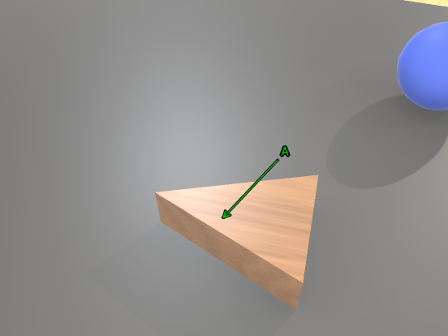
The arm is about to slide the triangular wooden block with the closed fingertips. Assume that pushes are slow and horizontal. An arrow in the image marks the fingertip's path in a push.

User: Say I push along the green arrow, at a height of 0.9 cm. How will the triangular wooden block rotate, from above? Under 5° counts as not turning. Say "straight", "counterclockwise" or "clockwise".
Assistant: counterclockwise
